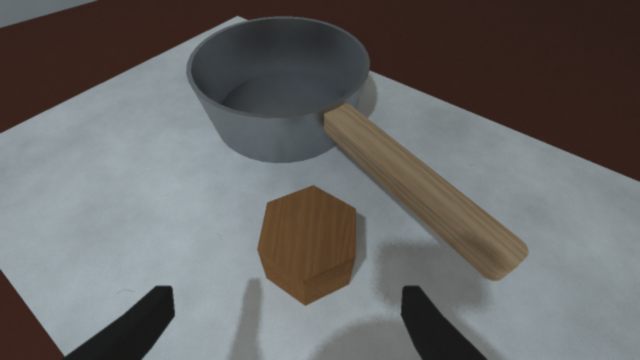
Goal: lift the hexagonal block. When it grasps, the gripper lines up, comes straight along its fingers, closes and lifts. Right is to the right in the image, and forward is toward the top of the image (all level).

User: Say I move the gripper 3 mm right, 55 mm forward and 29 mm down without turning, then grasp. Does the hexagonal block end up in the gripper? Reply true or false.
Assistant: false

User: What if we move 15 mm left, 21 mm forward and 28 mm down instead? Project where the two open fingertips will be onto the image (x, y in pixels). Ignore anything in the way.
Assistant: [176, 275] and [351, 275]

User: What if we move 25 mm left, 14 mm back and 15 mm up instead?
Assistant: [57, 333] and [335, 333]

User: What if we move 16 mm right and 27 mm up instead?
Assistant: [195, 272] and [474, 272]

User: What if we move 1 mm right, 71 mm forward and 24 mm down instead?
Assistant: [226, 186] and [373, 187]

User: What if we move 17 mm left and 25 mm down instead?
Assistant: [154, 320] and [350, 319]

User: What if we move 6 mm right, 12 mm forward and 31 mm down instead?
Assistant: [217, 295] and [395, 295]
